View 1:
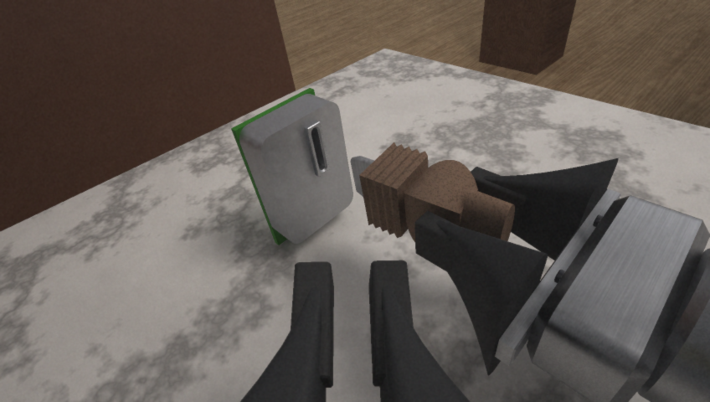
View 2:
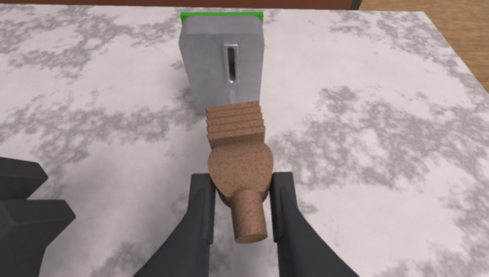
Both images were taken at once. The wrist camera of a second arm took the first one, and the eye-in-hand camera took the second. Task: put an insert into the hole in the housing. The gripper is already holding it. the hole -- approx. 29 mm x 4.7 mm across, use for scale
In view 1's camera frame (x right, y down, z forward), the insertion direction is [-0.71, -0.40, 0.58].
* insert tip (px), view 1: [355, 175]
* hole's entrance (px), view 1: [319, 150]
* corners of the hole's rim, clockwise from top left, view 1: [311, 131], [317, 127], [326, 167], [321, 171]
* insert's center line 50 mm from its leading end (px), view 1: [436, 204]
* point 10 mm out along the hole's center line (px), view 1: [330, 156]
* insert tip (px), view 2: [231, 101]
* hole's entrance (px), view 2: [231, 66]
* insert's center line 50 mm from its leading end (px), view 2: [241, 170]
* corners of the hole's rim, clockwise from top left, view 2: [227, 48], [234, 48], [235, 81], [229, 81]
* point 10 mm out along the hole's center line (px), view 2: [231, 76]
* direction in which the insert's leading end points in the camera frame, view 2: [-0.14, -0.83, 0.53]
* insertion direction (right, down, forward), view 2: [-0.02, -0.85, 0.53]
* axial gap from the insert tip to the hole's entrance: 28.7 mm
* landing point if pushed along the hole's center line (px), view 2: [232, 72]
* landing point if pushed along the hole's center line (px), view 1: [321, 157]

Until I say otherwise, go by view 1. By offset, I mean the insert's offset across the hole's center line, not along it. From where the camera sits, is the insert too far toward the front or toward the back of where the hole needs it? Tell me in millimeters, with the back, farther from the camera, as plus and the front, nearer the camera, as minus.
+4.1 mm

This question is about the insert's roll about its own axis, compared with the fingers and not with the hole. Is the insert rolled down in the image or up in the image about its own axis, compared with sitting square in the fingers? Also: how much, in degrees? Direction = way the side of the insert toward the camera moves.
down, 2°

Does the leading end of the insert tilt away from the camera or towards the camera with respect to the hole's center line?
towards

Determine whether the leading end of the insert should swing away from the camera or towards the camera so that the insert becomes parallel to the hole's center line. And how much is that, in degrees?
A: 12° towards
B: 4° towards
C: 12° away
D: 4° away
D

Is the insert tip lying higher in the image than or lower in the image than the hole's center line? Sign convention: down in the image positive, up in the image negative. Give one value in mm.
+3.5

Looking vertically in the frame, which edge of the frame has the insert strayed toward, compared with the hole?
The bottom edge

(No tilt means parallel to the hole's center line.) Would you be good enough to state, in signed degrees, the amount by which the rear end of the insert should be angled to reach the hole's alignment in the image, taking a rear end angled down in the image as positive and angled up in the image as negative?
+5°

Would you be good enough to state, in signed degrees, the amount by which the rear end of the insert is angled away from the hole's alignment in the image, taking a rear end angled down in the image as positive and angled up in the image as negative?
-5°

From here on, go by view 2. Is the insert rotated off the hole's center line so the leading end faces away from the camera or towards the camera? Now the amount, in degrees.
away, 1°
